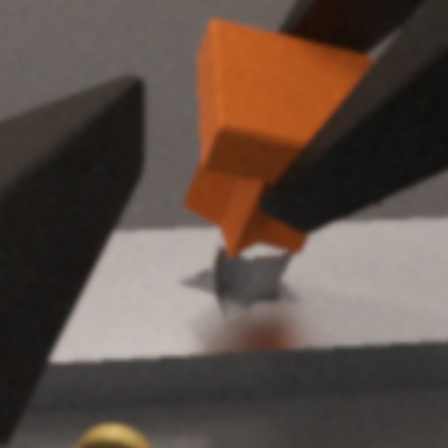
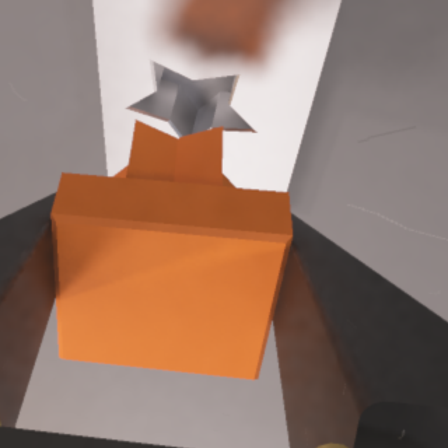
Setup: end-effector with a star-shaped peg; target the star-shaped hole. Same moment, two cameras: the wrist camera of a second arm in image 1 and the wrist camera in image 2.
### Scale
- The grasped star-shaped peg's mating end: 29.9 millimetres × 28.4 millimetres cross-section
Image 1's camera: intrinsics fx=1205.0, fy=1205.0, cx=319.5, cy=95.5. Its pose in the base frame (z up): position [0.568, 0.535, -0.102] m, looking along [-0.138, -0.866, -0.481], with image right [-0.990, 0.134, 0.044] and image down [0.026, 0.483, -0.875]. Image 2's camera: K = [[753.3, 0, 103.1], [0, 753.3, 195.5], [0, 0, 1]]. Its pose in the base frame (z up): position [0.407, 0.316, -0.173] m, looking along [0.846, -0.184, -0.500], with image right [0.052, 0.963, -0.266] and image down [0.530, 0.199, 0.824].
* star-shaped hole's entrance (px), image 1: [244, 279]
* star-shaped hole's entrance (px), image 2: [191, 106]
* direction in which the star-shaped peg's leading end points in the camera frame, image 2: [0.13, -0.66, 0.74]
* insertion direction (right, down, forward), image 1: [-0.04, 0.88, 0.48]
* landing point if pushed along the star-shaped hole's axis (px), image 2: [191, 106]
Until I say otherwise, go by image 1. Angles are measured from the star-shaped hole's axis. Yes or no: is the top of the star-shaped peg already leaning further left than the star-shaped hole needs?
no
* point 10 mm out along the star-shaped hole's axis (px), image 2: [182, 140]
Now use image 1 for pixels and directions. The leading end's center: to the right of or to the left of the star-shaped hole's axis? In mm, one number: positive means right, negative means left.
0
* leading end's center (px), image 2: [175, 167]
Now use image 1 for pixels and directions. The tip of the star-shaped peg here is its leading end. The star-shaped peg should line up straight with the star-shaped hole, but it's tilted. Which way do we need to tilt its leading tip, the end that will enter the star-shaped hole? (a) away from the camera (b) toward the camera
b
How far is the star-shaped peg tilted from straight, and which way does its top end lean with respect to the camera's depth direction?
7 degrees, top end toward the camera
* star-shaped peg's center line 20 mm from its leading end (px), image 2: [169, 229]
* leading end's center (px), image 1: [245, 219]
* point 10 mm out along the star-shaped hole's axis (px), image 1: [244, 245]
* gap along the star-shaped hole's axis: 18 mm
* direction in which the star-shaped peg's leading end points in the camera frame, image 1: [-0.34, 0.77, 0.54]
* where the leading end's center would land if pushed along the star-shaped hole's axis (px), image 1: [244, 279]
